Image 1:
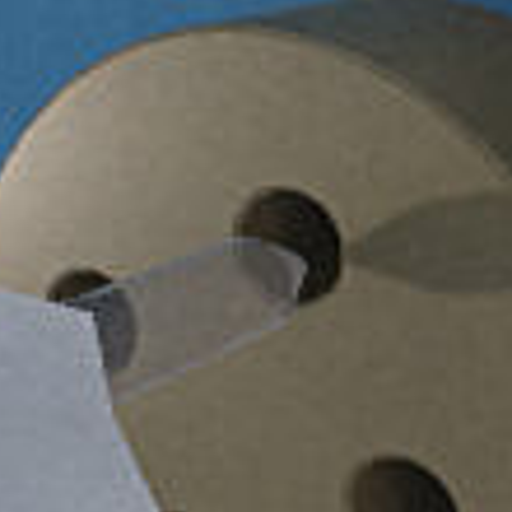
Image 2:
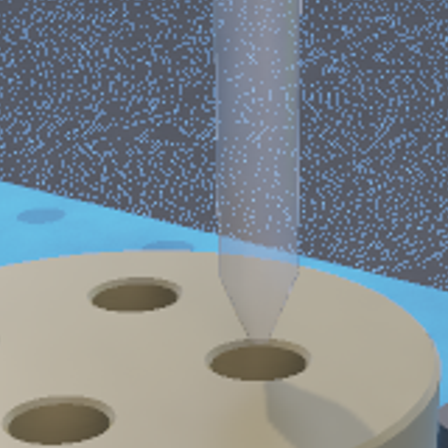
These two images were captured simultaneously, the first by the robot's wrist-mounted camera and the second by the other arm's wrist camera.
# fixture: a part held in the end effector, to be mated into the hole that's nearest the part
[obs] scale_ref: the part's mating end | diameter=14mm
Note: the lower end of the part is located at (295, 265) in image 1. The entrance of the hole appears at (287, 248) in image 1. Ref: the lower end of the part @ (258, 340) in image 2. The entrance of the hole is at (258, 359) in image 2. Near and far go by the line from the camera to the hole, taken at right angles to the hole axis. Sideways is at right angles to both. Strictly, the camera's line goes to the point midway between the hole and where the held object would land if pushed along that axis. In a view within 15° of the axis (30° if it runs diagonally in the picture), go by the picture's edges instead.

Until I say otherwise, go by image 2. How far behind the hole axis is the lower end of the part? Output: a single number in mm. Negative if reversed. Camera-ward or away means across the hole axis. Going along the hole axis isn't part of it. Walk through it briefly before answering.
Image 2: tip at (258, 340), hole at (258, 359)
Image 1: tip at (295, 265), hole at (287, 248)
Let g be the gap along the axis, d the offset away from image 2's camera, and s the offset to the right in image 2
s ≈ 0.1 mm
In image 2 it looks 3.4 mm out along the axis: 0.92 g + 0.4 d = 3.4
In image 1 it looks 2.8 mm across the axis (down is positive): -0.6 d - 0.8 s = 2.8
Solving: g = 5.8 mm, d = -4.8 mm
Answer: -4.8
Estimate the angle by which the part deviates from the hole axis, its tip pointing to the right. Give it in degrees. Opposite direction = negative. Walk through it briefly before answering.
Tip at (258, 340)
50 mm back along its center line: (257, 59)
If it were straight, that would be at (257, 59)
The difference has a component of 0.7 px to the left
At about 6.09 px/mm, that's 0.7 / 6.09 = 0.1 mm
Its rear end leans asin(0.1 / 50) = 0° that way
Answer: 0
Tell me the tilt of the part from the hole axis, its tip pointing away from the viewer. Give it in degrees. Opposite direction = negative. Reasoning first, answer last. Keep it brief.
Tip at (258, 340)
50 mm back along its center line: (257, 59)
If it were straight, that would be at (257, 59)
The difference has a component of 0.4 px away from the viewer
At about 1.41 px/mm, that's 0.4 / 1.41 = 0.3 mm
Its rear end leans asin(0.3 / 50) = 0° that way
Answer: 0
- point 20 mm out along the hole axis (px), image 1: (217, 277)
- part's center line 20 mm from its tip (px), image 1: (223, 296)
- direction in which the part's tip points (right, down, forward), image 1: [0.66, -0.09, 0.75]
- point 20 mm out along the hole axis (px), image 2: (258, 255)
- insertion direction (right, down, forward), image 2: [0.06, 0.88, 0.47]
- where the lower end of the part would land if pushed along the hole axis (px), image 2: (258, 369)
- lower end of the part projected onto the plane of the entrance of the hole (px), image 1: (314, 257)
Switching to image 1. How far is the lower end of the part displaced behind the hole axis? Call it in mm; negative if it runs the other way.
-3.8
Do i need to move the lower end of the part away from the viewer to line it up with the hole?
yes
